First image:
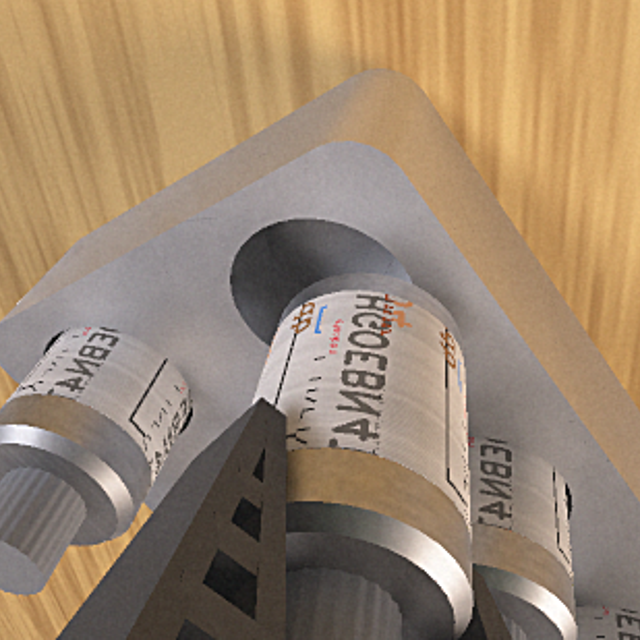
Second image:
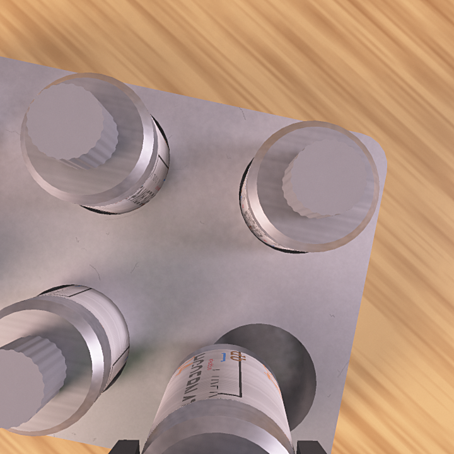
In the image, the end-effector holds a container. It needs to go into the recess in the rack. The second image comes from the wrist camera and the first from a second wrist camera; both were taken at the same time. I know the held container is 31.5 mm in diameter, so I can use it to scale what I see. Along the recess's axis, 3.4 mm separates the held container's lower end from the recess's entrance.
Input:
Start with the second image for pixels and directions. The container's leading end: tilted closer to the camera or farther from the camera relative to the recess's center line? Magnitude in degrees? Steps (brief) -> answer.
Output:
Leading end at [223, 397]
20 mm back along its center line: [220, 436]
If it were straight, that would be at [224, 429]
The difference has a component of 6.3 px farther from the camera
At about 4.38 px/mm, that's 6.3 / 4.38 = 1.4 mm
Its back end leans asin(1.4 / 20) = 4° that way, so its leading end points closer to the camera
Final answer: Closer, 4°
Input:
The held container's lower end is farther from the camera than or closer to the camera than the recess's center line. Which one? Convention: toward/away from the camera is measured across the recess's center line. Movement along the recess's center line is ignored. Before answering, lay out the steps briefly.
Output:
The second image: leading end at [223, 397], recess at [258, 382]
The first image: leading end at [370, 340], recess at [321, 299]
Let g be the gap along the axis, d the offset away from the second image's camera, and s the offset to the right in the second image
s ≈ -10.3 mm
In the second image it looks 1.3 mm out along the axis: 0.33 g + 0.94 d + 0.11 s = 1.3
In the first image it looks 3.6 mm out along the axis: 0.69 g - 0.69 d - 0.23 s = 3.6
Solving: g = 3.2 mm, d = 1.5 mm
Final answer: Farther
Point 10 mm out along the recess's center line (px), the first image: [306, 340]
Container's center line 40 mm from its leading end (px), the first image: [336, 581]
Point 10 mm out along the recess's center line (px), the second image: [261, 395]
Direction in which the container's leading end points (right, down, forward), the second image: [0.02, -0.05, 1.00]
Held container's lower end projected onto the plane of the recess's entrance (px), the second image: [223, 392]
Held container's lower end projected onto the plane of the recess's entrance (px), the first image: [373, 326]
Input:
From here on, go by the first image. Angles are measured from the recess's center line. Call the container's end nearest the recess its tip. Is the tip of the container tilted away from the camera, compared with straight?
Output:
Yes
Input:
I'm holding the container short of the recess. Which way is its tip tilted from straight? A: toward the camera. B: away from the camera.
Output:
B
